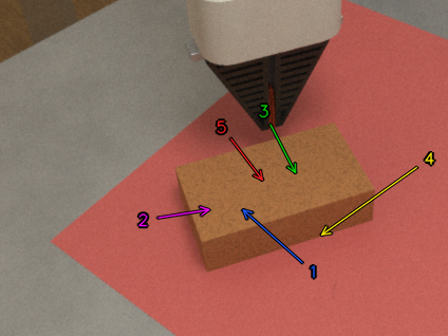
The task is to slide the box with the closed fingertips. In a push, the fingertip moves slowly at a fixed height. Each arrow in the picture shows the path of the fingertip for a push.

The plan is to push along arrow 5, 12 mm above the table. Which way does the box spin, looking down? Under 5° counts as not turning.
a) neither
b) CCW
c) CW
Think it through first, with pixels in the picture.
The push goes from (230, 138) to (262, 179).
In the picture, it goes mostly down.
The center of mass is at (273, 193).
The push's line passes through the center of mass.
Pushing down, through the center of mass, slides it with almost no turn.
Answer: a
